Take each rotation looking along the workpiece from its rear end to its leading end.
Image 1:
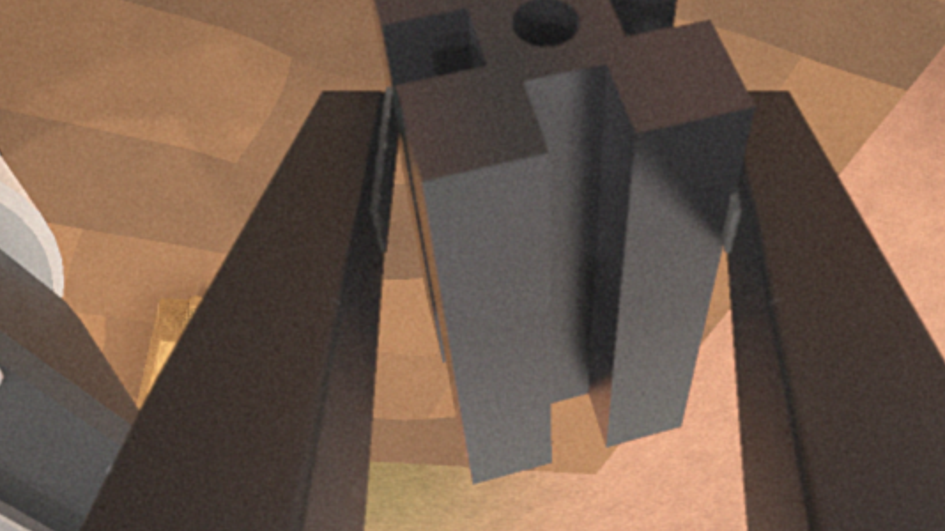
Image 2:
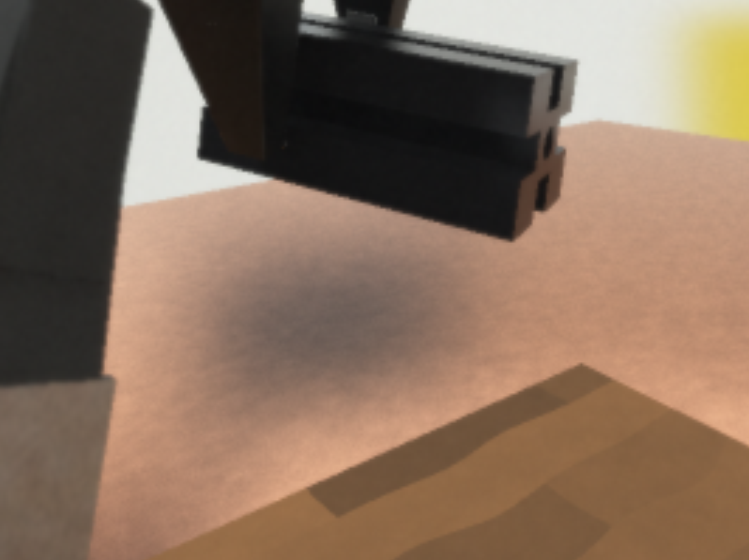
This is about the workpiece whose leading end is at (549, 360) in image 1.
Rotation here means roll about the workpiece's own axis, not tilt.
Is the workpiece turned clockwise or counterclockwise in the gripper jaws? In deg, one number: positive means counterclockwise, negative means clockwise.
+16
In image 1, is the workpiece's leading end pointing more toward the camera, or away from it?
away
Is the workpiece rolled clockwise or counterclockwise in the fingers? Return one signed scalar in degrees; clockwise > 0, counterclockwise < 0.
-16
